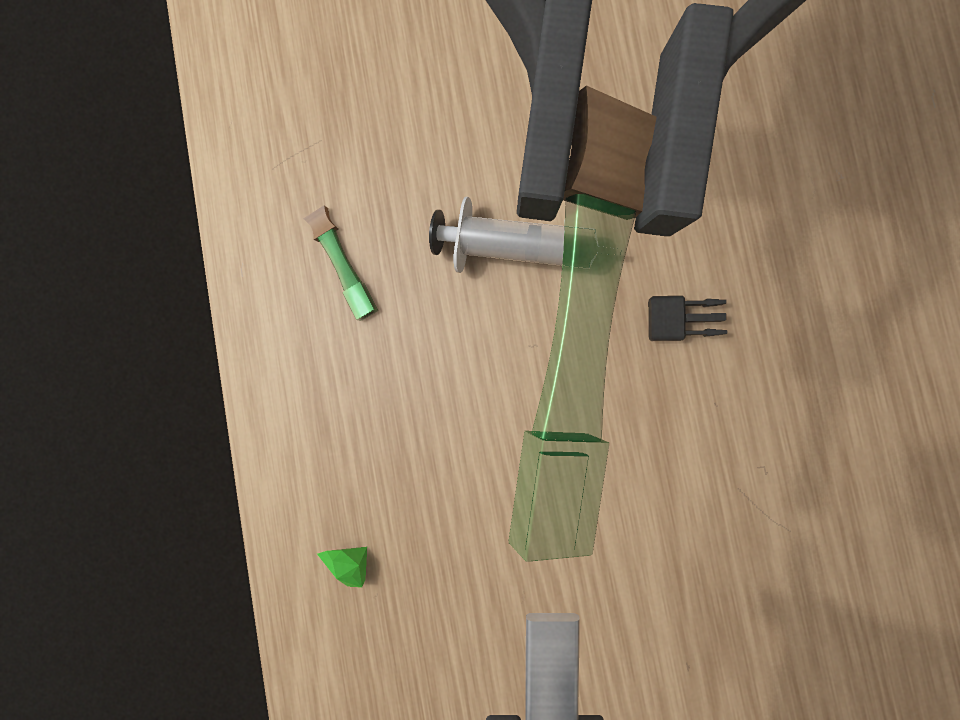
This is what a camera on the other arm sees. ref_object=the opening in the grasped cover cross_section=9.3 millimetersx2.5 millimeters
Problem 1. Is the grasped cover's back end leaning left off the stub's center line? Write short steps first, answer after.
Leading end at (550, 549)
50 mm back along its center line: (595, 248)
If it were straight, that would be at (552, 244)
The difference has a component of 42.7 px right
At about 6.36 px/mm, that's 42.7 / 6.36 = 6.7 mm
Its back end leans asin(6.7 / 50) = 8° that way, so its leading end points left
=> no

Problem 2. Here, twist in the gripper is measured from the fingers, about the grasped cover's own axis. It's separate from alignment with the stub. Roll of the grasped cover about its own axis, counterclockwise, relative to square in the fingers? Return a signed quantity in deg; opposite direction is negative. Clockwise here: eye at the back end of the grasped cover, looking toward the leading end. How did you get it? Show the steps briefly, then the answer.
Across its leading end, its midline runs from (515, 552) to (582, 547)
Square in the fingers, that would run from (511, 543) to (589, 556)
So it's rolled about 27° counterclockwise
=> 27

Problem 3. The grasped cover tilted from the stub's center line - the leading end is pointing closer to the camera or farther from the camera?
closer

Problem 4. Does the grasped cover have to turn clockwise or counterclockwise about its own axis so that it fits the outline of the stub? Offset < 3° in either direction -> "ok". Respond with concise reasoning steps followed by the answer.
Across its leading end, its midline runs from (515, 552) to (582, 547)
Matched to the stub, that would run from (511, 544) to (589, 555)
So it's rolled about 24° counterclockwise
=> clockwise
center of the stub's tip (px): (552, 617)
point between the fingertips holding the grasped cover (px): (600, 217)
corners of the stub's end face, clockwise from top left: (525, 612), (577, 612), (580, 621), (526, 621)
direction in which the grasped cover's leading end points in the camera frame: [-0.14, 0.99, 0.04]
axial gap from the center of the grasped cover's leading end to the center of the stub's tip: 11.6 mm
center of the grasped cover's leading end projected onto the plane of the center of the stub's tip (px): (549, 617)
